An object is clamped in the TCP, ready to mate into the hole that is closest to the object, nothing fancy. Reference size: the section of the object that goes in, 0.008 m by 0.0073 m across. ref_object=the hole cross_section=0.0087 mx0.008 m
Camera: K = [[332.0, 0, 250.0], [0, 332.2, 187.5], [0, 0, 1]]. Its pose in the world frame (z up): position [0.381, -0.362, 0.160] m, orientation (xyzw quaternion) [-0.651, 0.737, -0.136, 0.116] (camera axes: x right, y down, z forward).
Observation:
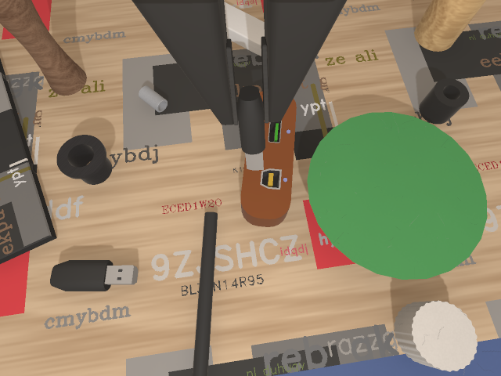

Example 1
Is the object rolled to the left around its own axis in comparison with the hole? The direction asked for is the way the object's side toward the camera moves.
no
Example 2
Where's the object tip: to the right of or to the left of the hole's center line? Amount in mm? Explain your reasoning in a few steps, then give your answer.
Bottom at (254, 164), hole at (270, 178)
Gap along the axis ≈ 12.0 mm
Pushed straight in, it lands at (254, 174)
Its miss has a component of 16.7 px to the left
Scale that way ≈ 2.11 px/mm
Offset = 16.7 / 2.11 = 7.9 mm
Answer: 7.9 mm left
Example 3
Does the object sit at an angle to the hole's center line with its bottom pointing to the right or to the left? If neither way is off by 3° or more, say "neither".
right
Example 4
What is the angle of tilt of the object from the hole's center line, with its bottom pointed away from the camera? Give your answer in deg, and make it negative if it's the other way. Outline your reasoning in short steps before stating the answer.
If it were straight, the object would be seen about 25° from end-on
It's seen about 45° from end-on
Its back end leans 45 - 25 = 20° further from the camera, so its bottom points nearer to the camera
Answer: -20
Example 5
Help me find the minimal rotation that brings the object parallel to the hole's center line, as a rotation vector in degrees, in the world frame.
[2, -20, 0]
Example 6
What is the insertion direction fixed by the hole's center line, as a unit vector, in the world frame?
[0.00, 0.00, -1.00]
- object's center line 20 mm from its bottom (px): (252, 128)
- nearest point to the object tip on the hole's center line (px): (272, 168)
